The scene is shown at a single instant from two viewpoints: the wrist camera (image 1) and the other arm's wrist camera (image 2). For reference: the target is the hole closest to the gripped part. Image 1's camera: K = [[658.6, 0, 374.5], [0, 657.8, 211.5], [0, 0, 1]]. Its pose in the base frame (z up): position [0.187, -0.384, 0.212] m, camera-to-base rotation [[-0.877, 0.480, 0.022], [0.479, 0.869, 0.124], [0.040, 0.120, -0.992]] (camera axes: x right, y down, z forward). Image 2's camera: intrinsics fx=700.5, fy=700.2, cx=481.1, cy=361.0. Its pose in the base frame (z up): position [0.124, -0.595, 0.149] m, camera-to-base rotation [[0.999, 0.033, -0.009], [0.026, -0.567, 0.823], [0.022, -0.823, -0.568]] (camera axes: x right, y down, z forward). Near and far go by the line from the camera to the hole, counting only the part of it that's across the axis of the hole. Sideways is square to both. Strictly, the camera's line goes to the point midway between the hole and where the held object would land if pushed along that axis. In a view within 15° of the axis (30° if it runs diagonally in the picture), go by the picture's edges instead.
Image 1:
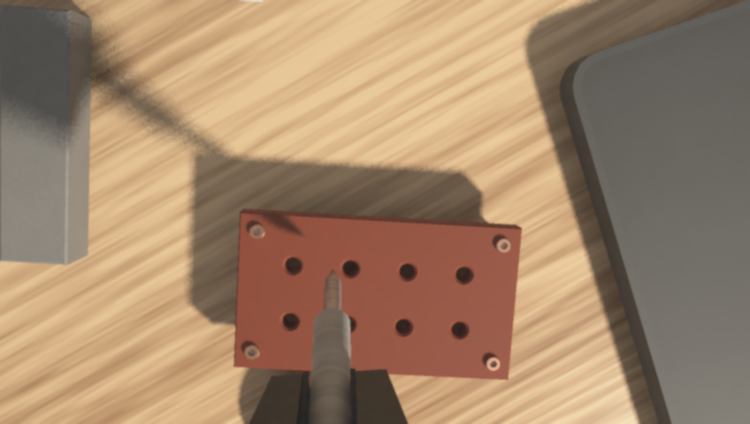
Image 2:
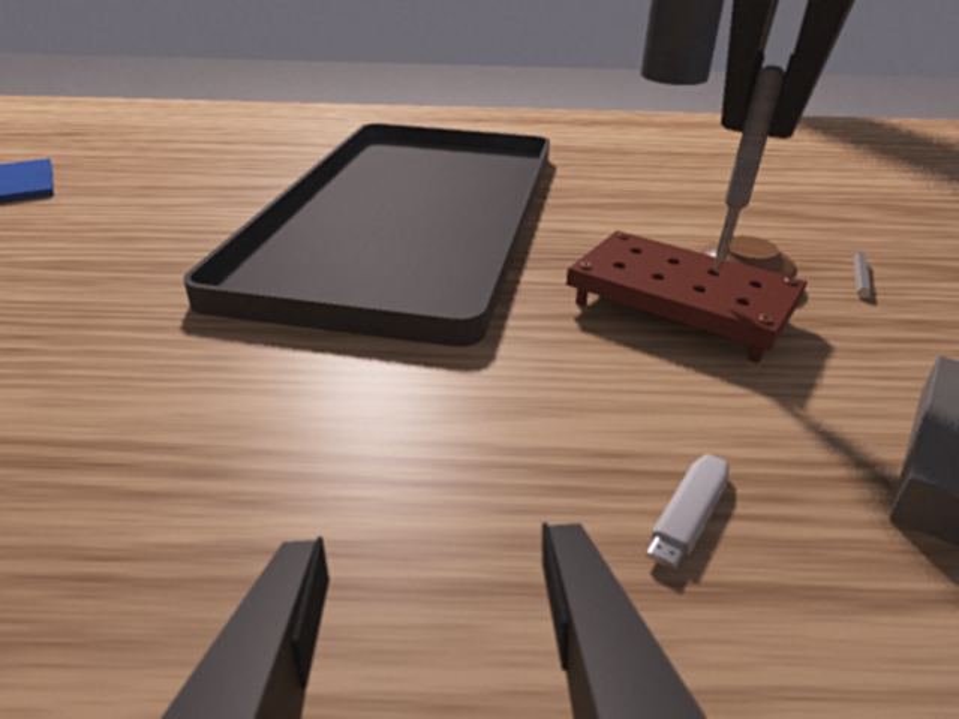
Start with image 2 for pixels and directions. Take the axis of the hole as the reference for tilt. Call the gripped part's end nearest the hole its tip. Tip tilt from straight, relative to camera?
18° toward the camera.
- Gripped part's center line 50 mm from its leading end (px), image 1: (330, 385)
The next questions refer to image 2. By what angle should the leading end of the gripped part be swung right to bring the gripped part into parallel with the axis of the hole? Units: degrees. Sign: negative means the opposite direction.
2
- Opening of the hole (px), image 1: (350, 268)
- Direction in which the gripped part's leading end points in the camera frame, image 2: [-0.17, 0.93, 0.31]
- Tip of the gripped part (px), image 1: (332, 270)
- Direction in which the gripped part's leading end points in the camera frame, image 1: [-0.05, -0.42, 0.91]
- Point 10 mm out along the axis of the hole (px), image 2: (705, 266)
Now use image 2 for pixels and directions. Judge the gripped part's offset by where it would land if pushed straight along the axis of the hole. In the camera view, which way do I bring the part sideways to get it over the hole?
To the left
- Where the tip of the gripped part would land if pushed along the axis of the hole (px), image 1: (333, 263)
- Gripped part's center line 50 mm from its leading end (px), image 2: (754, 137)
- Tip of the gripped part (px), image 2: (716, 272)
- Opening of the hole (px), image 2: (700, 288)
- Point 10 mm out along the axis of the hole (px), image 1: (350, 275)
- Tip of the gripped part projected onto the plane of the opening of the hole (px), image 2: (711, 293)
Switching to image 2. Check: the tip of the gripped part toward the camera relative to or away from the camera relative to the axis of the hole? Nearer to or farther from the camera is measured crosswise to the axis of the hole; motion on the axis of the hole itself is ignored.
Toward
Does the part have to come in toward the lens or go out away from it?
out
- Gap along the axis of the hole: 9.3 mm
